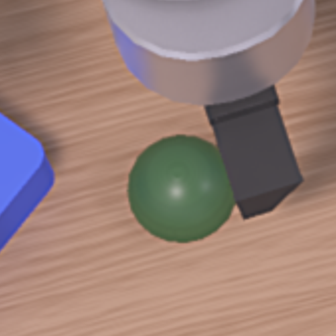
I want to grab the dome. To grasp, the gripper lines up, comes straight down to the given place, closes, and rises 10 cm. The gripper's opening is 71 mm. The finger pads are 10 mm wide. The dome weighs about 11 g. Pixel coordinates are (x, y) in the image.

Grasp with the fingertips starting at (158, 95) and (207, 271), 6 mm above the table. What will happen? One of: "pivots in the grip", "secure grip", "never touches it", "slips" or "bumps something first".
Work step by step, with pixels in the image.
Way in: clear.
The fingers overlap it by 15 mm from their tips.
Width at the pads: 38 mm
Once gripped, the pads press on it about 20° from head-on.
Weight: about 11 g
Center of mass: (180, 183), 1 mm horizontally from the middle of where it's gripped
The pads can hold that.
Answer: secure grip
